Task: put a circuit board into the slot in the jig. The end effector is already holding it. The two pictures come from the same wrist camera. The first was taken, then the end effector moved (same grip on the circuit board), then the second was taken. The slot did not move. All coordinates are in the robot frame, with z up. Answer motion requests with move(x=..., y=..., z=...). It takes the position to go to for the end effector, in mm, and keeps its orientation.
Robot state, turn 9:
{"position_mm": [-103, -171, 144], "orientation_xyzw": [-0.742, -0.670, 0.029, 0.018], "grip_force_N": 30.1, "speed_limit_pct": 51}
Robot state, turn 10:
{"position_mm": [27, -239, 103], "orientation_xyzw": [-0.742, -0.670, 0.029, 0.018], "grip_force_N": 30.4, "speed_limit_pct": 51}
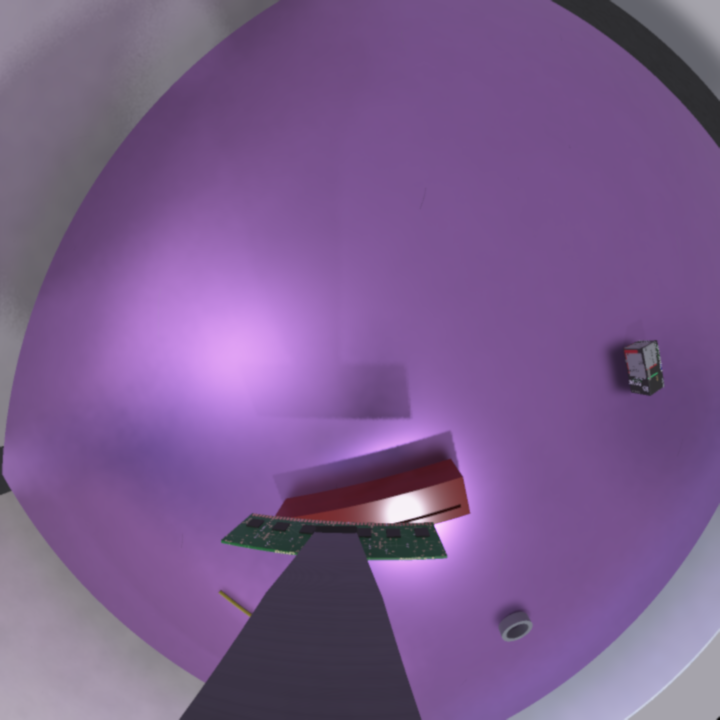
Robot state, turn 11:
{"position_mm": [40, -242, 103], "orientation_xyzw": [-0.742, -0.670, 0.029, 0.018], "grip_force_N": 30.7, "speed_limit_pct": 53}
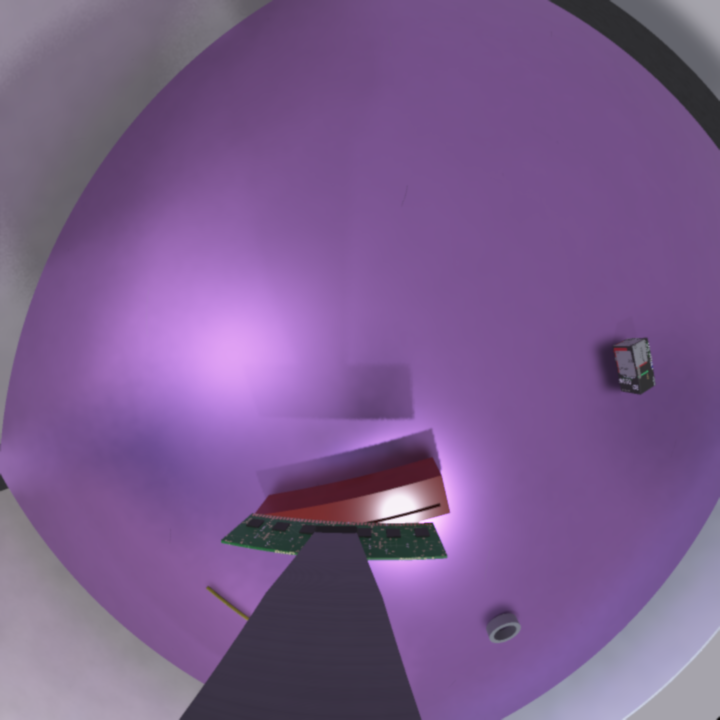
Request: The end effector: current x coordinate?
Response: 40 mm
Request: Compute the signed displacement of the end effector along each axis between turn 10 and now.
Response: [13, -3, 0]
